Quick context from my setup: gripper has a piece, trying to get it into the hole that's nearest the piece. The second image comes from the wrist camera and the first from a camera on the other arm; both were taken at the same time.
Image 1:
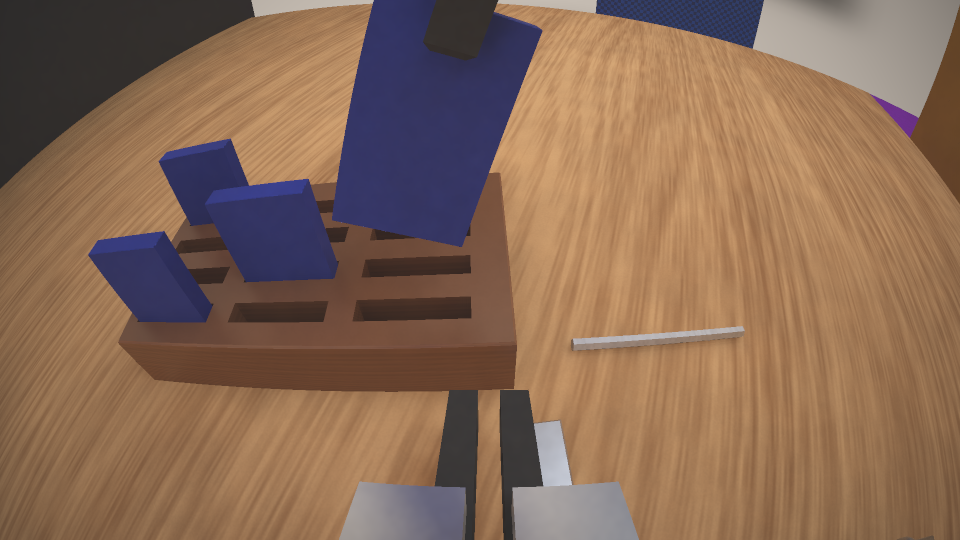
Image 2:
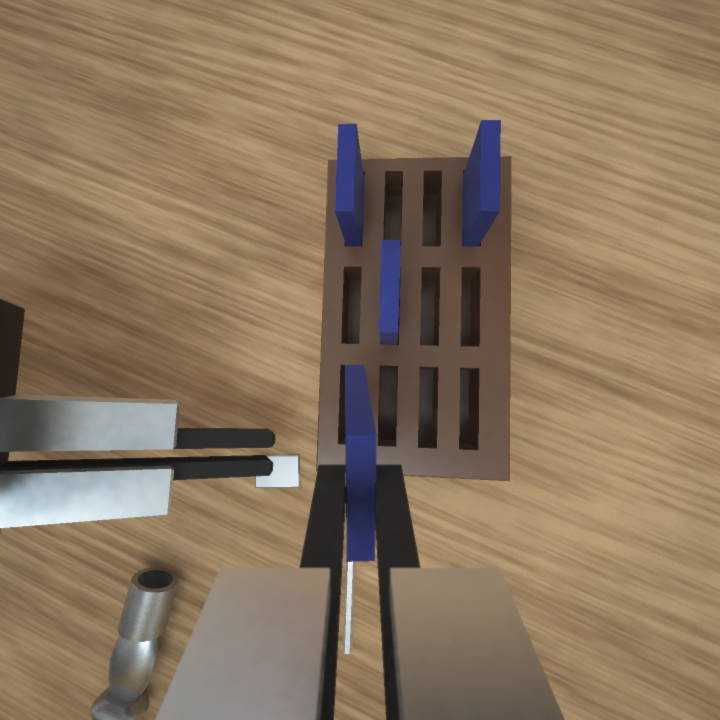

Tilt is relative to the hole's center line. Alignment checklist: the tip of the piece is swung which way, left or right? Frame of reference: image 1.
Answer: left
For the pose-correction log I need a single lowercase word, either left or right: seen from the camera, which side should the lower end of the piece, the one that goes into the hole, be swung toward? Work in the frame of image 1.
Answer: right
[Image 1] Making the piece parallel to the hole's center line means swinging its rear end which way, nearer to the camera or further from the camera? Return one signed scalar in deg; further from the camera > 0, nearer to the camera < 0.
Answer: -2
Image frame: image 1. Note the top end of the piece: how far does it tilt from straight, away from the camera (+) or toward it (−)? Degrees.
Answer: 2°
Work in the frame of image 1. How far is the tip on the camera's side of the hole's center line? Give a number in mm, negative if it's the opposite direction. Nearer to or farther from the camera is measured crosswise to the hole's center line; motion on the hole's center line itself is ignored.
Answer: -5.4
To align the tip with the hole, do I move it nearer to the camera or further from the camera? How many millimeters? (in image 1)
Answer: 5.4 mm nearer
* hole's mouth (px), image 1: [411, 309]
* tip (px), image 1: [398, 226]
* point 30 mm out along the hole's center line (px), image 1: [393, 232]
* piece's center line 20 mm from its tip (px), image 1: [415, 157]
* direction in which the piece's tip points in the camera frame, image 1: [-0.31, 0.74, 0.60]
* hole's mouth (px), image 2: [348, 404]
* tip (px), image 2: [354, 407]
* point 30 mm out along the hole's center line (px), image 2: [338, 407]
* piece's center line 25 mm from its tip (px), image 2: [356, 438]
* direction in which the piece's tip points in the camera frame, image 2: [-0.04, -0.27, 0.96]
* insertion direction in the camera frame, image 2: [0.08, 0.07, 0.99]
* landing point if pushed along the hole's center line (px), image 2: [360, 404]
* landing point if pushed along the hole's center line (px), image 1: [413, 294]
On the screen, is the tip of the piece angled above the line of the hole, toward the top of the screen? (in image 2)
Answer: Yes
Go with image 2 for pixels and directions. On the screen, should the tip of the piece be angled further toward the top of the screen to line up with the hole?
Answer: No
